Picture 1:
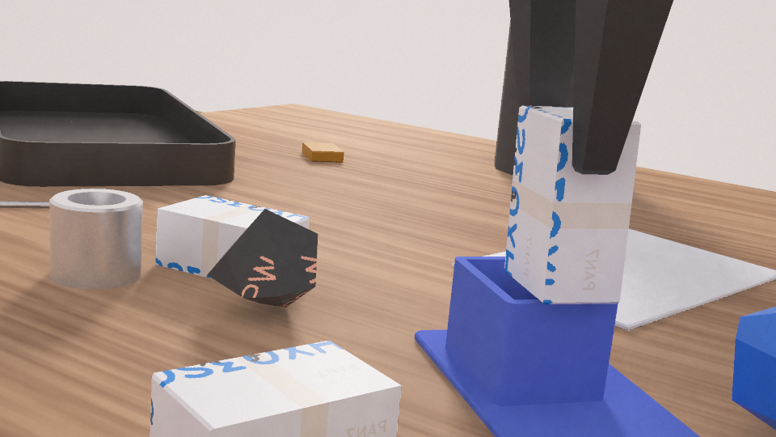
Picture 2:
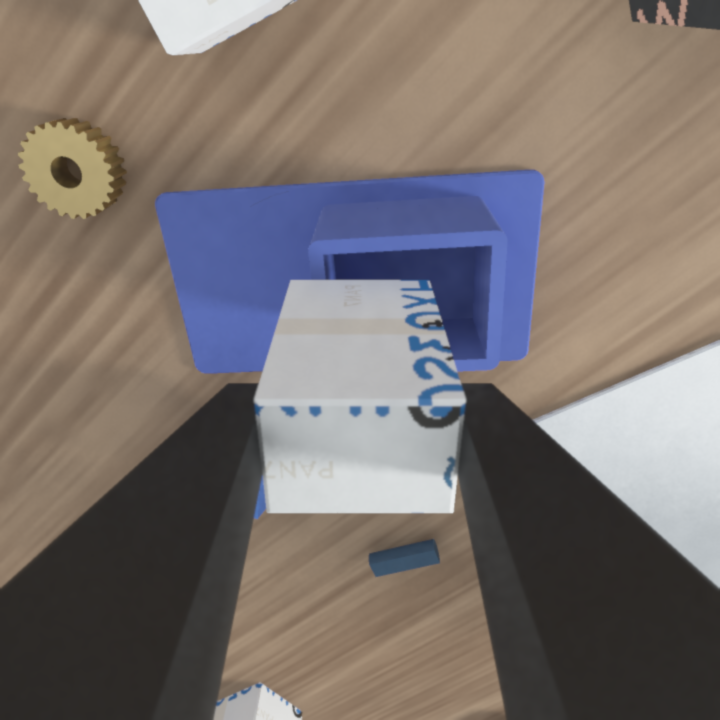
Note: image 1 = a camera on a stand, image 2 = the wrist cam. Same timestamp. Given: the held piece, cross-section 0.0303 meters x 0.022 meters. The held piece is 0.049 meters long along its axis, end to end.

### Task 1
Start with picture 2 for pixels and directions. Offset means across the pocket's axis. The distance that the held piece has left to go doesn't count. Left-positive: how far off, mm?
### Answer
11.1 mm

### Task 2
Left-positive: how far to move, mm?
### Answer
-11.1 mm

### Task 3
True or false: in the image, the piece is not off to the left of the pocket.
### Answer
False

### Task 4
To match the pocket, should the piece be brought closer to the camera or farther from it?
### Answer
Closer

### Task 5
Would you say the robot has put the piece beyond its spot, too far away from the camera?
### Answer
Yes

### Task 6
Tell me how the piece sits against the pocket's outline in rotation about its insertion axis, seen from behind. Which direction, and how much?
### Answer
Clockwise, 4 degrees

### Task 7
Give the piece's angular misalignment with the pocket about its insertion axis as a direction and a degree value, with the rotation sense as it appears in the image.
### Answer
clockwise 4 deg

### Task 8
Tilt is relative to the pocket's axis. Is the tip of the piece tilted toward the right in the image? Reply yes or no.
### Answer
no

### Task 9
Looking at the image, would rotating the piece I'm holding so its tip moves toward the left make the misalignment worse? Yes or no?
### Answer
Yes

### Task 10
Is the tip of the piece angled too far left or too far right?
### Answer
Too far left
